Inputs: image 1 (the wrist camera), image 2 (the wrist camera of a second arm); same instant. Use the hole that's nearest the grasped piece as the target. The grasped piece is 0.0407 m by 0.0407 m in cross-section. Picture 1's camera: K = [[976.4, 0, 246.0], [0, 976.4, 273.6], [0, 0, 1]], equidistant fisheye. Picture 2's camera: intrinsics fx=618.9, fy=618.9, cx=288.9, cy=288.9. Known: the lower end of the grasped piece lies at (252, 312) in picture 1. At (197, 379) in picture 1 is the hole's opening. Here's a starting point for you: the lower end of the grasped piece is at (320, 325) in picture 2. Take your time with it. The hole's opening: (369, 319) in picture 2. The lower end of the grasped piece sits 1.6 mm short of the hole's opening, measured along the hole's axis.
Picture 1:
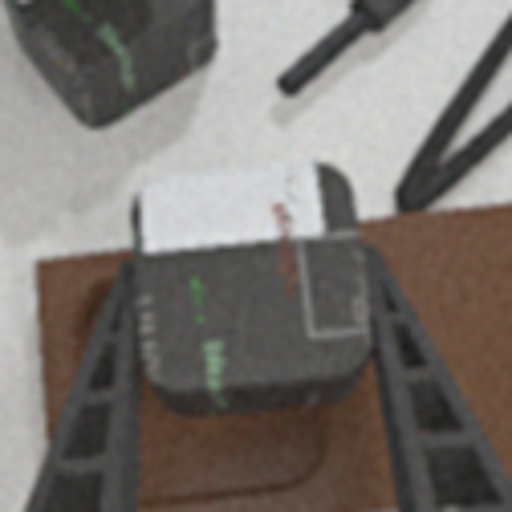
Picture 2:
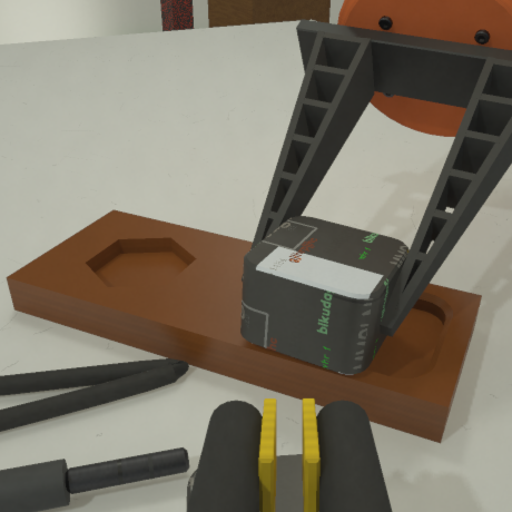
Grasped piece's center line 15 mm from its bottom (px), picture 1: (251, 291)
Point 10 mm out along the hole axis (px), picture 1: (195, 366)
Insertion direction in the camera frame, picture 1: [0.00, 0.36, 0.93]
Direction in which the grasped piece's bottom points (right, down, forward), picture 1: [0.03, 0.30, 0.95]
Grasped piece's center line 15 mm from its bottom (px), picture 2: (325, 284)
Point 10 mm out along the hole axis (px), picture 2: (372, 294)
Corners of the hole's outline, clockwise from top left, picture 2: (328, 272), (451, 301), (422, 380), (278, 340)
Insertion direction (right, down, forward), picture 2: [-0.03, 0.84, 0.54]
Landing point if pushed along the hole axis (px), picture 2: (320, 329)
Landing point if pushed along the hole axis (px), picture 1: (252, 315)

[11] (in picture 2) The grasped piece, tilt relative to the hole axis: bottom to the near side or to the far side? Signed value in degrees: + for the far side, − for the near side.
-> -3

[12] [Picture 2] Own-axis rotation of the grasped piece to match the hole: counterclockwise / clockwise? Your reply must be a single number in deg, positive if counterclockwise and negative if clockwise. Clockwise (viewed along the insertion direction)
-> 2

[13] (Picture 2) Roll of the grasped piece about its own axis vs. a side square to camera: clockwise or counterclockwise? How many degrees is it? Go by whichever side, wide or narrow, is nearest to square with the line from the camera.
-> 18° clockwise

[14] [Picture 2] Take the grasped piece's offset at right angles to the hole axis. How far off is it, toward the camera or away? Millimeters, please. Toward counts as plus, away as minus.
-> +8.1 mm

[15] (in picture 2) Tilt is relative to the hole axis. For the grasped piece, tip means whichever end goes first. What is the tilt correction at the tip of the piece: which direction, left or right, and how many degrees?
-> Right, 2°

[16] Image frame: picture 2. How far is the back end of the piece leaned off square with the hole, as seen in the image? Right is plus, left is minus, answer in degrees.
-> 2°

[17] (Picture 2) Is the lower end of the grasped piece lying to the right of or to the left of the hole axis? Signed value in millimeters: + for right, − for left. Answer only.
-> -15.3

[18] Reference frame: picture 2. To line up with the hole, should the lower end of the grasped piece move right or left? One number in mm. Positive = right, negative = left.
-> 15.3

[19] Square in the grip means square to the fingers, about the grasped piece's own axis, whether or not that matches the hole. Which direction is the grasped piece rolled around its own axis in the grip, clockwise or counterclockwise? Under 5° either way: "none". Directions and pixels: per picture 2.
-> none
